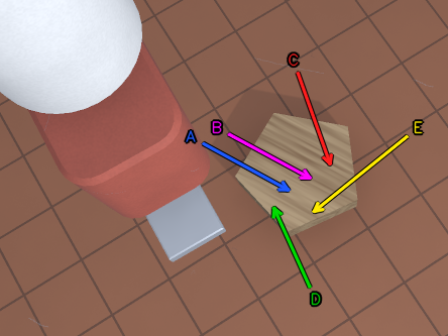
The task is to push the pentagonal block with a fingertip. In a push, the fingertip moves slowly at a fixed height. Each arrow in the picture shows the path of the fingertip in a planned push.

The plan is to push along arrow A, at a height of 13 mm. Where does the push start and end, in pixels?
From (203, 143) to (288, 189)

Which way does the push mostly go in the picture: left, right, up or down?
right

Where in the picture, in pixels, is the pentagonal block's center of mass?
(300, 172)

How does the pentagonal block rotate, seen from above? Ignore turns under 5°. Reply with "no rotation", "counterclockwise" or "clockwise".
counterclockwise
